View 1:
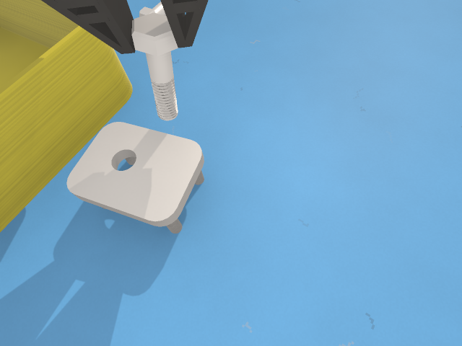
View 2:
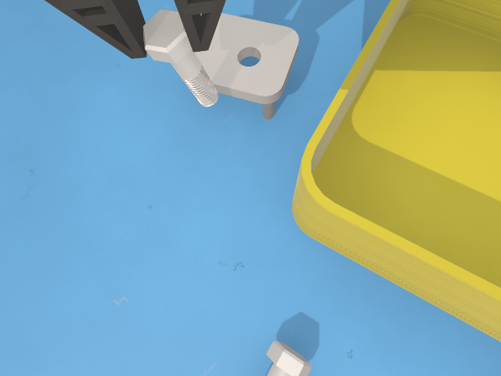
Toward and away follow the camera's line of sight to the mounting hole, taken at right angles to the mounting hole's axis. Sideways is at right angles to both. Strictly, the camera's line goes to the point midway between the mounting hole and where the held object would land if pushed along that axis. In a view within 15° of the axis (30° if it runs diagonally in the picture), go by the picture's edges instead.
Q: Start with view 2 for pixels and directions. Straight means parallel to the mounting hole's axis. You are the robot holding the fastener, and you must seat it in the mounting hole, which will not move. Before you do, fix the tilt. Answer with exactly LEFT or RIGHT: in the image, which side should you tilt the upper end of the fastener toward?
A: RIGHT
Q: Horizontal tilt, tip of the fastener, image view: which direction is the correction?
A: Left
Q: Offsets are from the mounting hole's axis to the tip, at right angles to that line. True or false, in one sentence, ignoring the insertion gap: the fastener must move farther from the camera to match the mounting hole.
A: True, it must move farther from the camera.
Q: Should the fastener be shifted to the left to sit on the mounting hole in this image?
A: No
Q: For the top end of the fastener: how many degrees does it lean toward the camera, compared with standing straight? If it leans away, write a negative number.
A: +2°
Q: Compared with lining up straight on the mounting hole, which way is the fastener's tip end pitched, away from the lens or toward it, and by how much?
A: Away from the lens, 2°
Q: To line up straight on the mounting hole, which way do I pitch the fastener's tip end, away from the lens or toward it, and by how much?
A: Toward the lens, 2°
